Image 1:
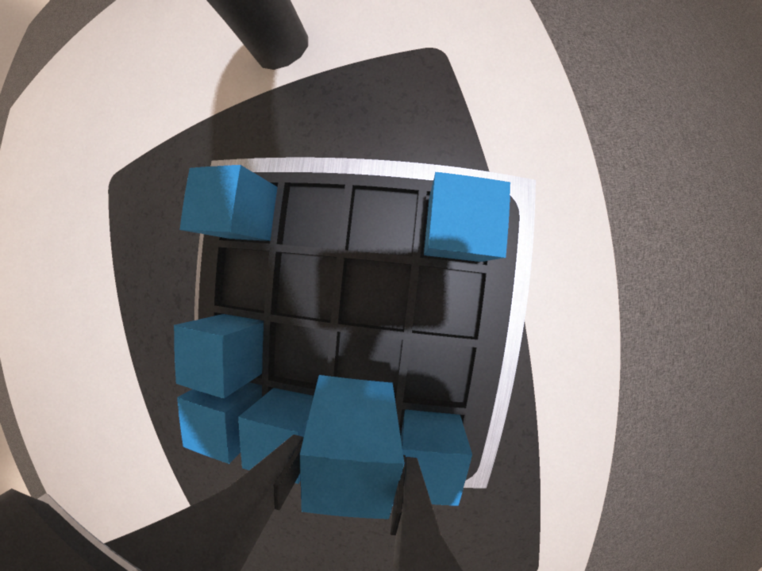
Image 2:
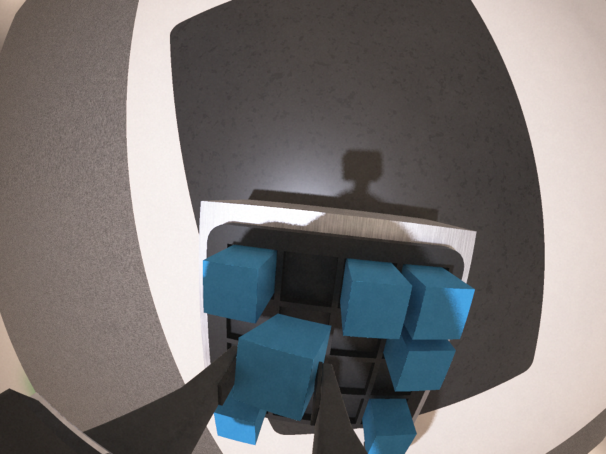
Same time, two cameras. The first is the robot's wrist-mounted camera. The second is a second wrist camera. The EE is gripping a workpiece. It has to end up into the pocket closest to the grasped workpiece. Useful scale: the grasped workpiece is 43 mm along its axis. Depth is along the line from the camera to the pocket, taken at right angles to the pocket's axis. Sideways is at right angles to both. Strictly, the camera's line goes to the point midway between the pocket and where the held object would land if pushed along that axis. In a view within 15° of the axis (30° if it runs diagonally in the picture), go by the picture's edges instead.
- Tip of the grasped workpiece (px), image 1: (352, 408)
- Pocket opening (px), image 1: (366, 367)
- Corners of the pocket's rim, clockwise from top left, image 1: (337, 331), (403, 339), (395, 401), (332, 392)
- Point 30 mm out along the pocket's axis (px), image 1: (355, 389)
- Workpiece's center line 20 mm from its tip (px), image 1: (350, 441)
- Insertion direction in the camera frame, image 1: [0.09, -0.05, 0.99]
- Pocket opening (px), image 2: (302, 331)
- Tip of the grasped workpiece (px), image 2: (299, 344)
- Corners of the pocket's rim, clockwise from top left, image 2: (279, 306), (330, 312), (324, 354), (276, 347)
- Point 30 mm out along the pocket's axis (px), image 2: (296, 358)
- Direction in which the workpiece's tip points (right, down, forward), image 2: [0.23, 0.10, 0.97]
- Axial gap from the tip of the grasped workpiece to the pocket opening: 2.9 cm
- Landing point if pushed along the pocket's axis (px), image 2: (305, 319)
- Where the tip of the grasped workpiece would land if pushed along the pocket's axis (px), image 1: (363, 384)
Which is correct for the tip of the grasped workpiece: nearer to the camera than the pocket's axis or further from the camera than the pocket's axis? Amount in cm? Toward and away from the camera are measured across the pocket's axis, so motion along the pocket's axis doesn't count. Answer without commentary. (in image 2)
0.9 cm nearer
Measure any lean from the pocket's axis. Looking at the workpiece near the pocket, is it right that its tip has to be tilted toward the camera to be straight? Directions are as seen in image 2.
Yes
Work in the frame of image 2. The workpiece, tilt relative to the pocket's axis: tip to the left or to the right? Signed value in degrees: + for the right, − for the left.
10
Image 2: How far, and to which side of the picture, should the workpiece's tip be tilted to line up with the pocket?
10° to the left
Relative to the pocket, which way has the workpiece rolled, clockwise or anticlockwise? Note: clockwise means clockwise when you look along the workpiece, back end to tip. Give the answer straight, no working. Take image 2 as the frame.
Clockwise
